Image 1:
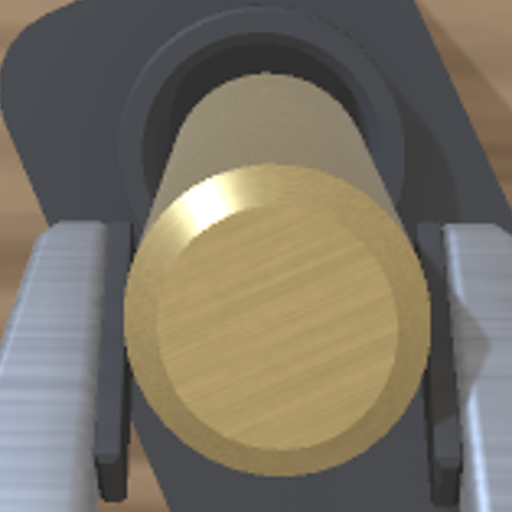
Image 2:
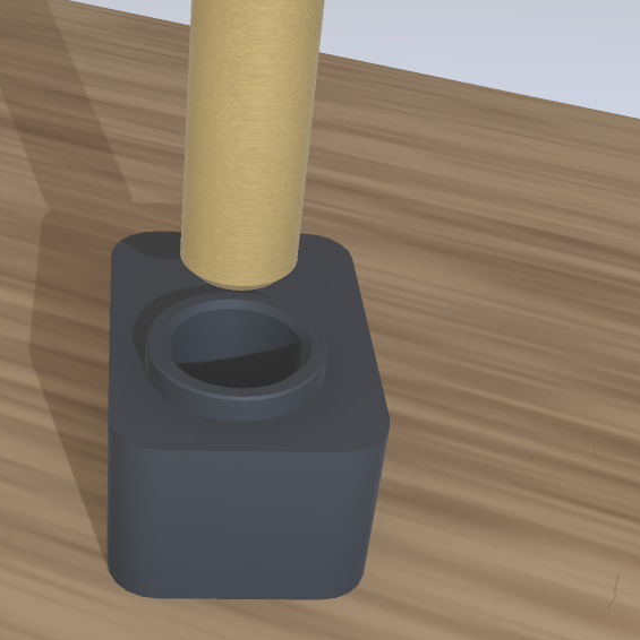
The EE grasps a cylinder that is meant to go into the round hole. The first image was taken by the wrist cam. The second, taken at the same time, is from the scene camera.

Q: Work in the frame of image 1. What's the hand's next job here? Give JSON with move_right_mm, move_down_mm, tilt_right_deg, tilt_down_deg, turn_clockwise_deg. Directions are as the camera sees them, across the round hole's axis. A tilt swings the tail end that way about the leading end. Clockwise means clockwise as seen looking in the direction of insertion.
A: {"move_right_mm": -0.7, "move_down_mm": 0.1, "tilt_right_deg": -1, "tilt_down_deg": -1, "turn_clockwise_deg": 0}
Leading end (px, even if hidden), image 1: [269, 168]
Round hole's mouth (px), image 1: [262, 153]
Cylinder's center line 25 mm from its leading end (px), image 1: [271, 215]
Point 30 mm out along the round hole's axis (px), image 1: [259, 192]
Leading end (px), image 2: [237, 266]
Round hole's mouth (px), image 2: [236, 341]
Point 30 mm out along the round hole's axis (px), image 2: [250, 169]
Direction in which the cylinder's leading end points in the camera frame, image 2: [-0.03, 0.79, 0.61]
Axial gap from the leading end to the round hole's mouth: 14 mm
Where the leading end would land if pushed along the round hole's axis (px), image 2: [232, 340]
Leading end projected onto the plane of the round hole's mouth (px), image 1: [269, 152]
